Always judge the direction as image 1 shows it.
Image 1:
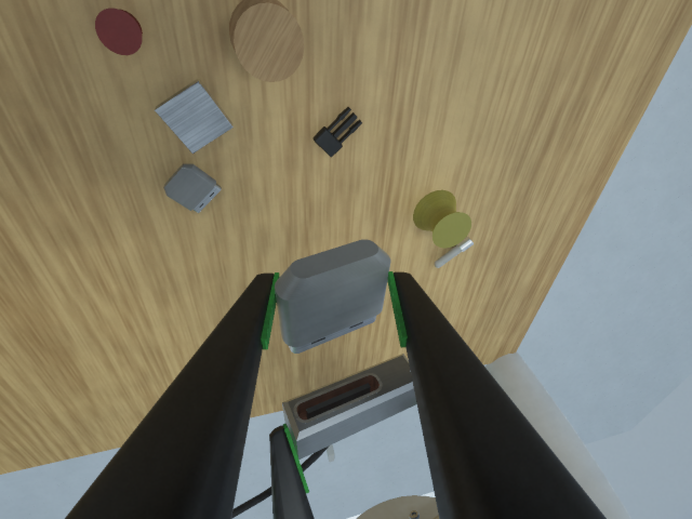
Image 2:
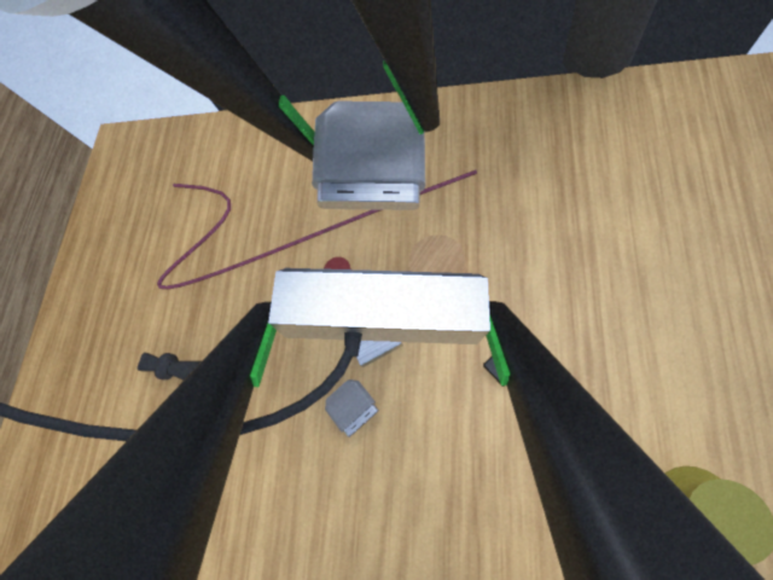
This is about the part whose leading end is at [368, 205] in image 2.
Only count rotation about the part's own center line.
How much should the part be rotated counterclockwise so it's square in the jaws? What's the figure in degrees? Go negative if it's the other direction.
-26
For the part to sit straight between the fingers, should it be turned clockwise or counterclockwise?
Clockwise
